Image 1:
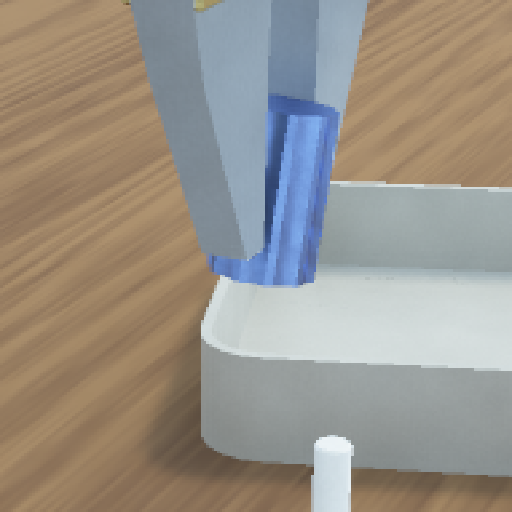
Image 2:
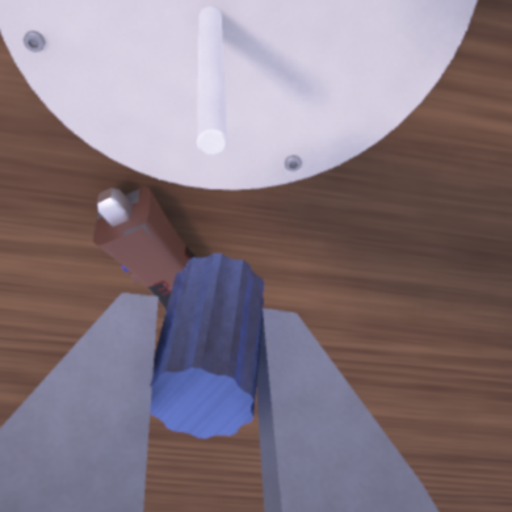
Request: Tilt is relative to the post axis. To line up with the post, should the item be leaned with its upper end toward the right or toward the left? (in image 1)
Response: Its upper end should be leaned toward the left.
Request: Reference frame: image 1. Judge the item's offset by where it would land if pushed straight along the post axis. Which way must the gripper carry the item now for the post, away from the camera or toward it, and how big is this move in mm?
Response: Toward the camera, 1.3 mm.
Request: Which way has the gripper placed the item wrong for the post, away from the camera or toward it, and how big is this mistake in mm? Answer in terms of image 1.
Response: Away from the camera, 1.3 mm.
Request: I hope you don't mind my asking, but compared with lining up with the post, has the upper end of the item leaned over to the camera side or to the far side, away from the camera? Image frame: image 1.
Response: Far side
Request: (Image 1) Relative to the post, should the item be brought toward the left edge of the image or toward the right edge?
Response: It should be brought toward the right edge.
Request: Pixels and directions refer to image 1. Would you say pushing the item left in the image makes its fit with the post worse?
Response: Yes
